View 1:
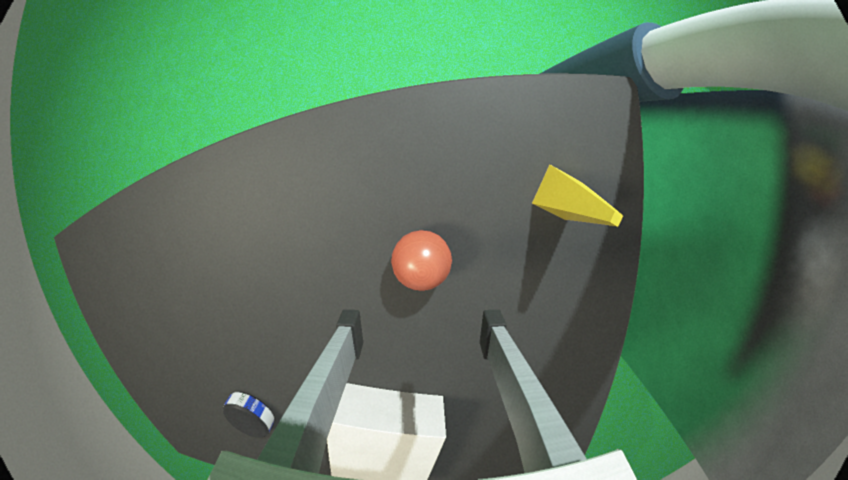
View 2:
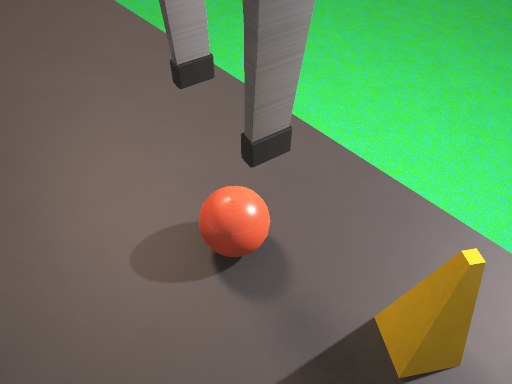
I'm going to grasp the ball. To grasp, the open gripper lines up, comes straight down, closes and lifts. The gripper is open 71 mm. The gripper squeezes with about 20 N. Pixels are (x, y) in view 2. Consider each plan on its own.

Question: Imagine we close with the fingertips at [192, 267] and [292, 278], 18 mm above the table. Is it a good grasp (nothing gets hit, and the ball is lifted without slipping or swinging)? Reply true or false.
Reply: false

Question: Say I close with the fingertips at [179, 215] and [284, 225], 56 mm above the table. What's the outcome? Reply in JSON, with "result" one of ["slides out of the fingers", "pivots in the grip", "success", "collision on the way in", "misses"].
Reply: {"result": "misses"}

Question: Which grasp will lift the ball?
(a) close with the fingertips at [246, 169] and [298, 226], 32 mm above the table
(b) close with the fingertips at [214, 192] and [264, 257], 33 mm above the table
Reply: (b)

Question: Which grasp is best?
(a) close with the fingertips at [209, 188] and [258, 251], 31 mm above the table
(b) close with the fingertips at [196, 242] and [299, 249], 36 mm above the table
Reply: (a)

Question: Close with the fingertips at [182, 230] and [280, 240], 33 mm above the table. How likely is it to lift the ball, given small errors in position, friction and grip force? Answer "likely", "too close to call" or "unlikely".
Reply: likely

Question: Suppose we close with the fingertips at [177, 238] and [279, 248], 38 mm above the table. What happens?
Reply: It slips out as the fingers close.
